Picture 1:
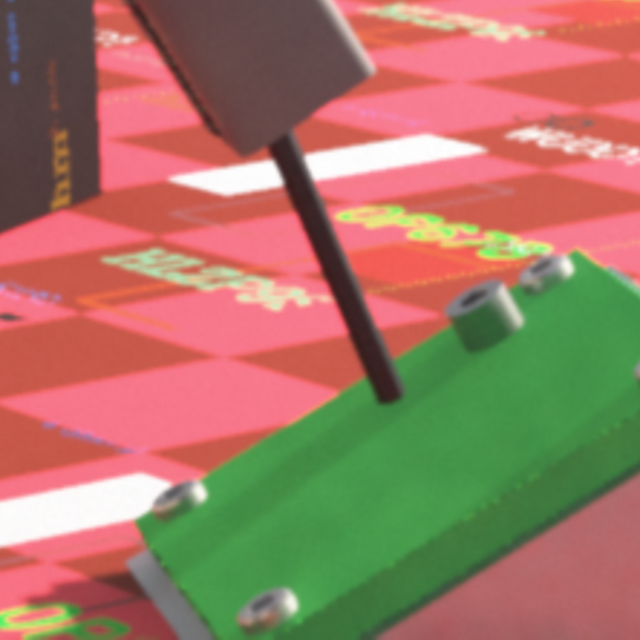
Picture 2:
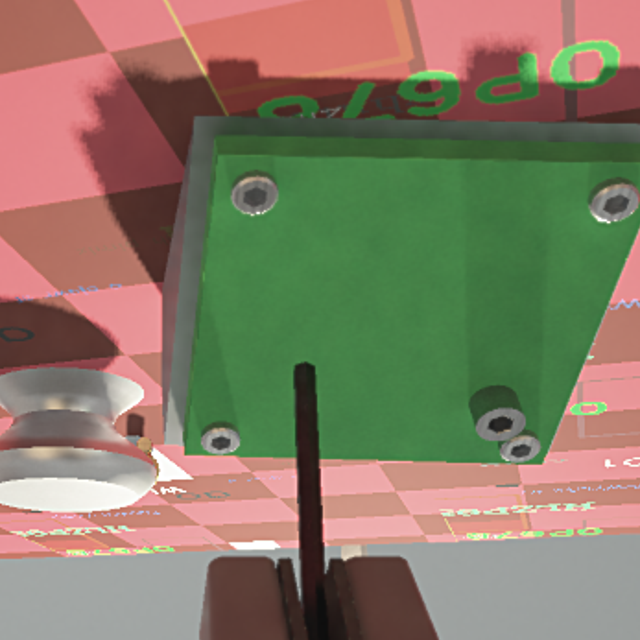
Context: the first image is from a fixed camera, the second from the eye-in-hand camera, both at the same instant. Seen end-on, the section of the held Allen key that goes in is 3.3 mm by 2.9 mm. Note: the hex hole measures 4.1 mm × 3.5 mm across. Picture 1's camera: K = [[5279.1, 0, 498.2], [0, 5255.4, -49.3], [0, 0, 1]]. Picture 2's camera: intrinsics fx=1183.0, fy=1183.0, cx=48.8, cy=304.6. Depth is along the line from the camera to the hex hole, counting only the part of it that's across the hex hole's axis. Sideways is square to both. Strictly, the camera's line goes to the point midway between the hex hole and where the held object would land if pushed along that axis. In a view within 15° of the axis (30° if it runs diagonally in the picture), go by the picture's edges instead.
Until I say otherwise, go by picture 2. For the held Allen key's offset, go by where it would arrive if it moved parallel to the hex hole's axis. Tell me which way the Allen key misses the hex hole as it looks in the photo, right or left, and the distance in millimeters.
Left, 25 millimeters

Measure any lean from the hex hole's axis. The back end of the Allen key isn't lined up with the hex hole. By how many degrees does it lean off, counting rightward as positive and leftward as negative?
-6.3°

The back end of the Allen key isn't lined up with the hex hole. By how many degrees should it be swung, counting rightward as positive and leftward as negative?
+6.3°

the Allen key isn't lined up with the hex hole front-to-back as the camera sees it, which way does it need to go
back, away from the camera

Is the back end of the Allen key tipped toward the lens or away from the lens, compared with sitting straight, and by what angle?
Away from the lens, 3.7°

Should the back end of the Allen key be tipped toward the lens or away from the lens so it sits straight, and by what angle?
Toward the lens, 3.7°

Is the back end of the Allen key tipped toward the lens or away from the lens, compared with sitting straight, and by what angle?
Away from the lens, 3.7°
